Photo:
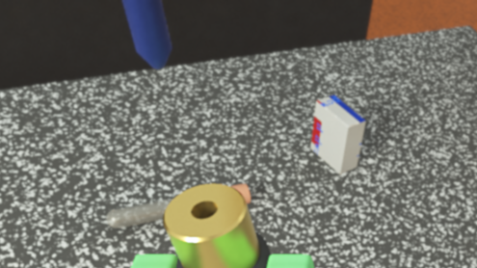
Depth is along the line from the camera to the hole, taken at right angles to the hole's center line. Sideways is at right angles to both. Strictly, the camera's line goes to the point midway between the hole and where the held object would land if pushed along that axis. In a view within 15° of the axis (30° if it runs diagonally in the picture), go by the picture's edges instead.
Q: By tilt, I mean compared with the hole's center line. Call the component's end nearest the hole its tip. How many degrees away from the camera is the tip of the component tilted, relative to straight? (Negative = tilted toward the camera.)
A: 3°
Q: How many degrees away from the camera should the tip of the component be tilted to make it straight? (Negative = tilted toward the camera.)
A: -3°
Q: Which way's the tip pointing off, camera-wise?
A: Away from the camera.
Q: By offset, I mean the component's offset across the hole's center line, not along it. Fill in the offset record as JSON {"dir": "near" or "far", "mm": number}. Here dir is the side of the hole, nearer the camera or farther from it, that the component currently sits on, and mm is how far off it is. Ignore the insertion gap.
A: {"dir": "near", "mm": 5}
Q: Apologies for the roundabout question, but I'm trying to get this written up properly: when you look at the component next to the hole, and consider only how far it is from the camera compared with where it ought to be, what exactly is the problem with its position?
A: It's too close to the camera
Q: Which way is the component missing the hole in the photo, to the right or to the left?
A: It's missing it to the right.
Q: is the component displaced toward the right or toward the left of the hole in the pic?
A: toward the right
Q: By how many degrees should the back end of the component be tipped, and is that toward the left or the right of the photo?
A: 5°, toward the left.
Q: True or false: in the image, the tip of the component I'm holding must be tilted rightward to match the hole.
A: True
